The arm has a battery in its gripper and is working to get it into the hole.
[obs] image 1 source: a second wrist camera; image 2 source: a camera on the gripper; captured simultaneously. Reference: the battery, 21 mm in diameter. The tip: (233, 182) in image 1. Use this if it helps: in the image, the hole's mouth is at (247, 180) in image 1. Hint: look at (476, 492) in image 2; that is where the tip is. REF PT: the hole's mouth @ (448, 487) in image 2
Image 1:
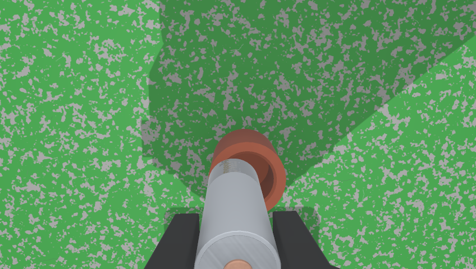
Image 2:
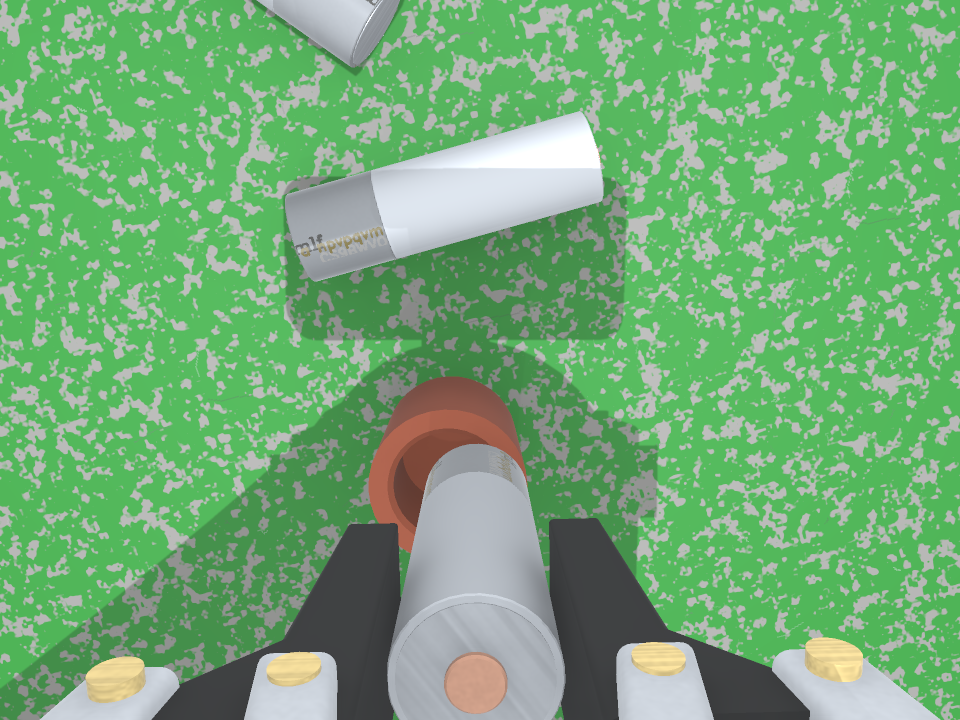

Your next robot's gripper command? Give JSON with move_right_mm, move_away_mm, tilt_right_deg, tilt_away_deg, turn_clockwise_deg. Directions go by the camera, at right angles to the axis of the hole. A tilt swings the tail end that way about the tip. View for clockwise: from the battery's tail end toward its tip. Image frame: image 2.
{"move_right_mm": -5.9, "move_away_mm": 0.1, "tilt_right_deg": 1, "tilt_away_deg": 1, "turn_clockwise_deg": 0}
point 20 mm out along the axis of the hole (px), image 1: (249, 195)
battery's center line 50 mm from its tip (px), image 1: (236, 235)
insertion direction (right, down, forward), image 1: [-0.02, -0.16, 0.99]
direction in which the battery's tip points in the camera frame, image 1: [-0.03, -0.18, 0.98]
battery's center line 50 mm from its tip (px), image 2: (476, 602)
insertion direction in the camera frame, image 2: [-0.02, -0.16, 0.99]
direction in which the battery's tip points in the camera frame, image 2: [0.00, -0.14, 0.99]
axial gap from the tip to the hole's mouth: 0.0036 m
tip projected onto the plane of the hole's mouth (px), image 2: (476, 487)
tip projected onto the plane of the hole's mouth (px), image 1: (233, 180)
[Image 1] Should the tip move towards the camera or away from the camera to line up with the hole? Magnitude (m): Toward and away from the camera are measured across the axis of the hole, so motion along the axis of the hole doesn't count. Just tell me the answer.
away, 0.0005 m
